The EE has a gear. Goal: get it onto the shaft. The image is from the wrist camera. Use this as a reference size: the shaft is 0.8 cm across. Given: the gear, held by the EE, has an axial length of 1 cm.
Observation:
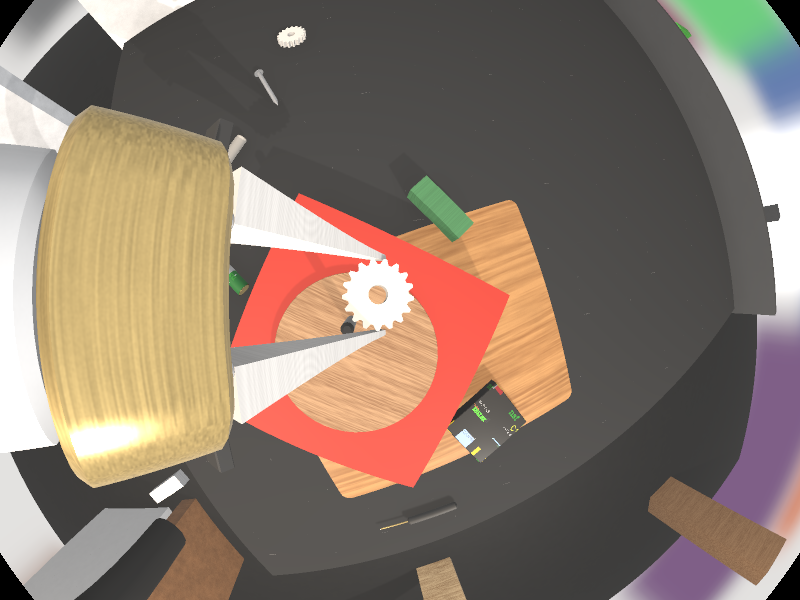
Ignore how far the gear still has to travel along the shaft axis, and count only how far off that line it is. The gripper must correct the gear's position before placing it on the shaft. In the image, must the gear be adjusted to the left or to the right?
To the left
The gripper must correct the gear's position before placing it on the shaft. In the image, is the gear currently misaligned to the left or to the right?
To the right
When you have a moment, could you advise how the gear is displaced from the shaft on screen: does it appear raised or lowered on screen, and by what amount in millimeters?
Raised, 20 mm
